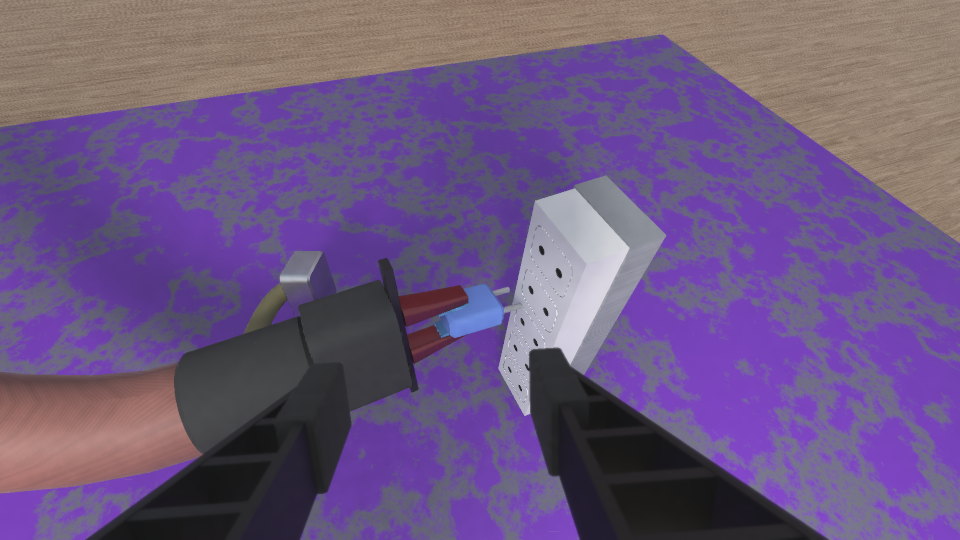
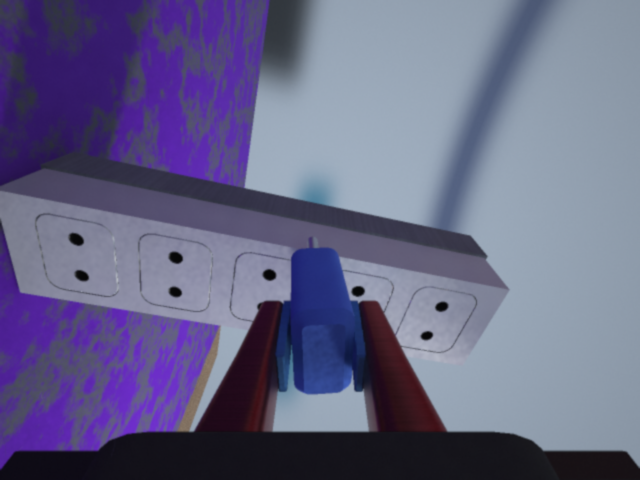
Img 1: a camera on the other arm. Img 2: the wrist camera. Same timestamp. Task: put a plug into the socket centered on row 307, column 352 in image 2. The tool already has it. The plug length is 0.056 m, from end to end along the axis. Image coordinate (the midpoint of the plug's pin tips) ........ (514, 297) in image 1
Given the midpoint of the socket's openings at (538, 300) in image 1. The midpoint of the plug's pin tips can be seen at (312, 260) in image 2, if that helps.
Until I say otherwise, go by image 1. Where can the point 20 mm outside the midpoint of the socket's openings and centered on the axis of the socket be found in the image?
(512, 311)
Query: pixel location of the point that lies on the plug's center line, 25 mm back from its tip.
(484, 305)
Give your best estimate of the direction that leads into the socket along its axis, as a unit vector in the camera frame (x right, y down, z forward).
[0.90, -0.31, 0.30]
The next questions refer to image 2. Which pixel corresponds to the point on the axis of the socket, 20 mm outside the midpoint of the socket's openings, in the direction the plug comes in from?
(356, 338)
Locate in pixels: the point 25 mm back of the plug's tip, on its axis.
(316, 295)
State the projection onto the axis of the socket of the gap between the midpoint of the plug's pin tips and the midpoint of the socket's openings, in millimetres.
1.9
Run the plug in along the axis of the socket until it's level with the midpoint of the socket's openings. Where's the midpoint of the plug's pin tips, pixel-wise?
(312, 258)
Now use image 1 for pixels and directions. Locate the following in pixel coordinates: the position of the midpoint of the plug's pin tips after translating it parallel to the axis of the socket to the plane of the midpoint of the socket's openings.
(517, 296)
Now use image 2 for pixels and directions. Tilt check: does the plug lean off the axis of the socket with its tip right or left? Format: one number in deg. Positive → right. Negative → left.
-5
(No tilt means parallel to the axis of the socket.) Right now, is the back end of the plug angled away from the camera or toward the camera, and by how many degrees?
Toward the camera, 2 degrees
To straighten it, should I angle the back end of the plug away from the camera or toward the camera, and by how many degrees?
Away from the camera, 2 degrees
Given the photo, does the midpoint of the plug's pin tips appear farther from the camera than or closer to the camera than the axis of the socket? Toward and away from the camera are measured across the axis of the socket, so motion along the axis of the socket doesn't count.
Closer
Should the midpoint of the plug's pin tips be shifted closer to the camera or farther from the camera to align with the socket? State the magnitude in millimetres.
28.0 mm farther
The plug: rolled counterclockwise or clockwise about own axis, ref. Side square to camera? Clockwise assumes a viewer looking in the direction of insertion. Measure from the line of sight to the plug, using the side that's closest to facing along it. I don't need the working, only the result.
Clockwise
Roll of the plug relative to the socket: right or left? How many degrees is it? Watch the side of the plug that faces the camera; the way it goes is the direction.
13° left
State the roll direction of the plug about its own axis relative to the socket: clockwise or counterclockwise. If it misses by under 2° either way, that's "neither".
Counterclockwise
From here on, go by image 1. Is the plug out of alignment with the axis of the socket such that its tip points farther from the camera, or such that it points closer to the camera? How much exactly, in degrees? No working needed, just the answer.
2° farther
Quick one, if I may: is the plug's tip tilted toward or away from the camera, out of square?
Away
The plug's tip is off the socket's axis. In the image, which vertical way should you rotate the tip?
Up
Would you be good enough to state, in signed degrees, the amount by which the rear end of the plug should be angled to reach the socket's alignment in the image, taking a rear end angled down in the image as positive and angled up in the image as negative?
+5°
